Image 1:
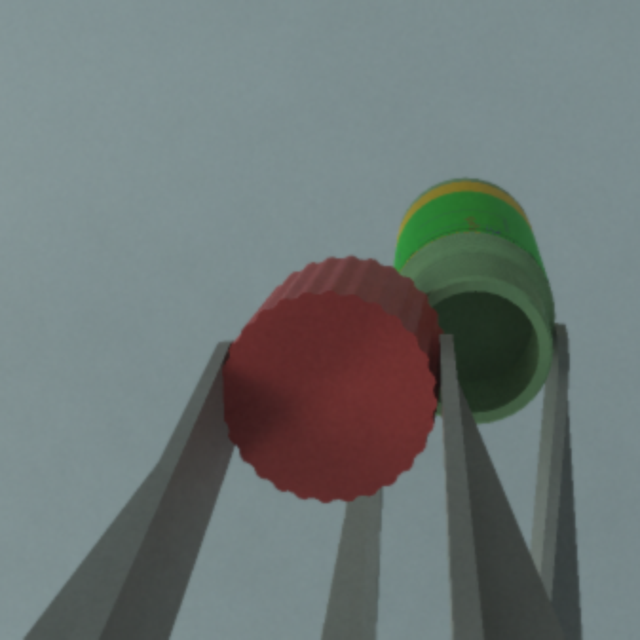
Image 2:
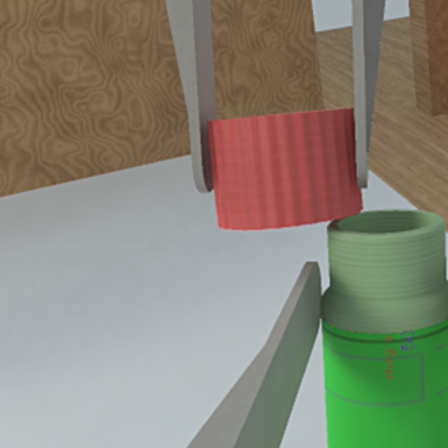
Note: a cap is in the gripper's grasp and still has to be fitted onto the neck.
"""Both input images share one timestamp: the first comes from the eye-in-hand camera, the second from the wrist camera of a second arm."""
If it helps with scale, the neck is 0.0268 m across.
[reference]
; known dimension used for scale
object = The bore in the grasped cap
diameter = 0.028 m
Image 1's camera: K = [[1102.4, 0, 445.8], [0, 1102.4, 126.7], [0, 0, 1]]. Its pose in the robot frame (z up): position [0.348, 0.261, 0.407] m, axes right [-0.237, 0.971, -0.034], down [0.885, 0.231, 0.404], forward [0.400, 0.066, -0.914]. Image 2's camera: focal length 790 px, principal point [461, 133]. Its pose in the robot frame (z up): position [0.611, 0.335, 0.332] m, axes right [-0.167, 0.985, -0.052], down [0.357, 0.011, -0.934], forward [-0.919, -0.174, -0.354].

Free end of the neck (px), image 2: [386, 221]
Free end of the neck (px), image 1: [475, 352]
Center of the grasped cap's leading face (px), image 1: [349, 349]
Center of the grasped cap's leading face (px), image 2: [291, 216]
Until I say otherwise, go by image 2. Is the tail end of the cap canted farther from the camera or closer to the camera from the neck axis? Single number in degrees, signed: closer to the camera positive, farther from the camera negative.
-4.6
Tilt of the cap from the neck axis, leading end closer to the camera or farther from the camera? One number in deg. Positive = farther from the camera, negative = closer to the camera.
-4.6
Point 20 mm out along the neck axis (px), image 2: [383, 133]
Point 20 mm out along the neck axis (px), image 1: [479, 402]
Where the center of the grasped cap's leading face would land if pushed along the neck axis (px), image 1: [350, 346]
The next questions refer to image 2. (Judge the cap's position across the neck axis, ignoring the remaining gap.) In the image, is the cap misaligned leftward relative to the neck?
Yes
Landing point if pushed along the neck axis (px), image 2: [292, 223]
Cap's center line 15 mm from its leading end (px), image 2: [285, 150]
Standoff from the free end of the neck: 1.7 mm
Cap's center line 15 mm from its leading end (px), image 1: [336, 379]
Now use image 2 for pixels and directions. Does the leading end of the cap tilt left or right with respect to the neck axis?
Right
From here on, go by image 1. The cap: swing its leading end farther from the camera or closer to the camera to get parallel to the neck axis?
Closer
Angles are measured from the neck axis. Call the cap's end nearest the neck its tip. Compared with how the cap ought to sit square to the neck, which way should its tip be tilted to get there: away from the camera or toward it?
Toward it
